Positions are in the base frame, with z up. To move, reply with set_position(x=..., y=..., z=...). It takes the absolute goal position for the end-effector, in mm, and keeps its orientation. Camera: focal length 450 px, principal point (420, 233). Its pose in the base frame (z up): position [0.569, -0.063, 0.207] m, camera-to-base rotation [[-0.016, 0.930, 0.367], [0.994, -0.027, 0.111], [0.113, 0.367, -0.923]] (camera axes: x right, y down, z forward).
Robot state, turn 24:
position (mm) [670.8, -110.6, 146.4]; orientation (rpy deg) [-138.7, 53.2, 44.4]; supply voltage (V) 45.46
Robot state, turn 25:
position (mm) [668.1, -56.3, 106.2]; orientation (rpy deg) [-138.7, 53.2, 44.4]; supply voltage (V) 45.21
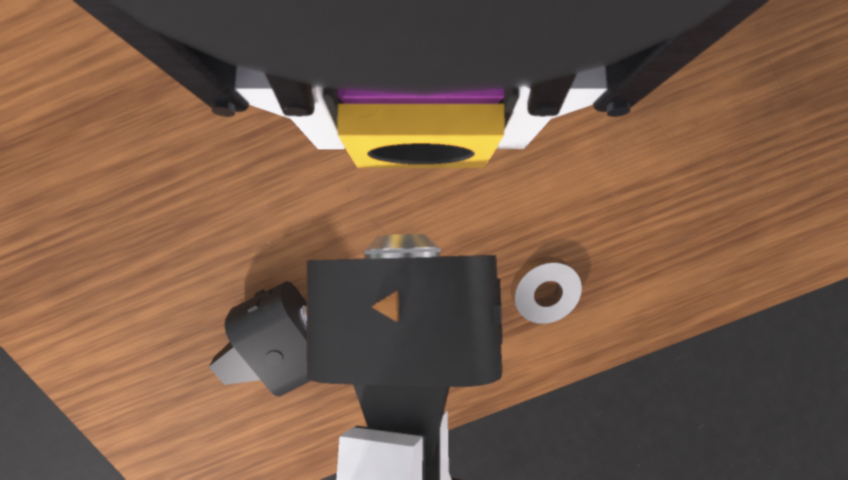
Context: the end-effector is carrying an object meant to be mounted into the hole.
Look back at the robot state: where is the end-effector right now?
[668.1, -56.3, 106.2]

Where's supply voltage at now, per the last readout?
45.21 V

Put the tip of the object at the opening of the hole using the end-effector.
set_position(x=642.5, y=-52.0, z=115.2)
